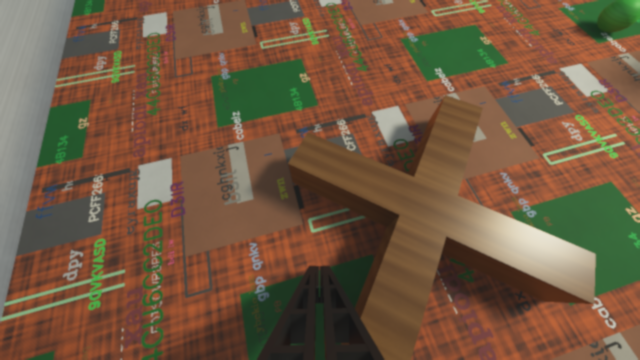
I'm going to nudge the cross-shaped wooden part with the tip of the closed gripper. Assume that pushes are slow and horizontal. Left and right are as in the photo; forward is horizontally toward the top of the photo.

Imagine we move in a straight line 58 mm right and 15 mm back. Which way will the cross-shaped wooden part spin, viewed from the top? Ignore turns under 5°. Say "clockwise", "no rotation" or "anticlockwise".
anticlockwise
